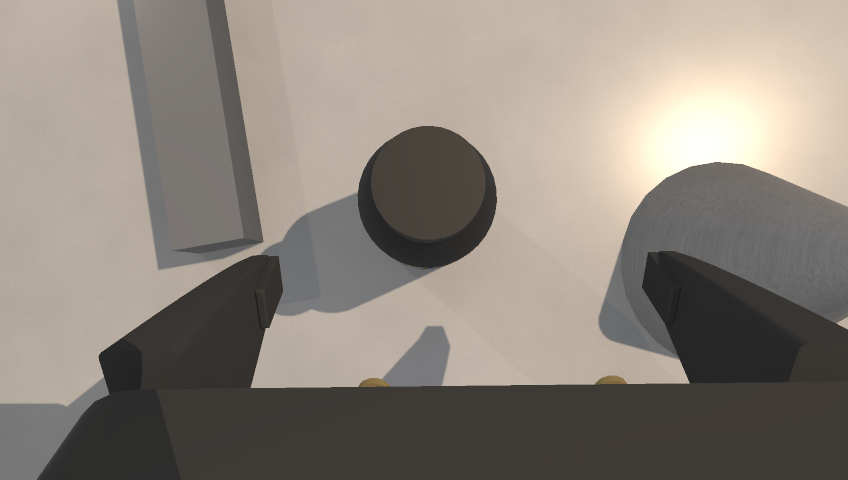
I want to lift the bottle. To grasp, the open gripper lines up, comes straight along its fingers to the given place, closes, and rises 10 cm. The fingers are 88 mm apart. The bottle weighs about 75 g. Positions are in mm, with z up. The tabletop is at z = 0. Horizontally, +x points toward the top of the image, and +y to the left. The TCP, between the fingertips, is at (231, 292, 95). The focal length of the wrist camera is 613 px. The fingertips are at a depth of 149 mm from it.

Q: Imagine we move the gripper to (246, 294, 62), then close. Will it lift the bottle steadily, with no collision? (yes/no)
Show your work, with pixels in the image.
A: Open fingertips: (298, 224) and (593, 221)
Their height above the table: 62 mm
Way in: clear.
The fingers overlap it by 22 mm from their tips.
Width at the pads: 39 mm
Once gripped, the pads press on it about 10° from head-on.
Weight: about 75 g
Center of mass: (426, 207)
The pads can hold that.
Answer: yes

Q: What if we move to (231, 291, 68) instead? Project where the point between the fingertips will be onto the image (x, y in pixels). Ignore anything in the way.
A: (458, 272)

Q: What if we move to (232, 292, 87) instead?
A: (460, 267)
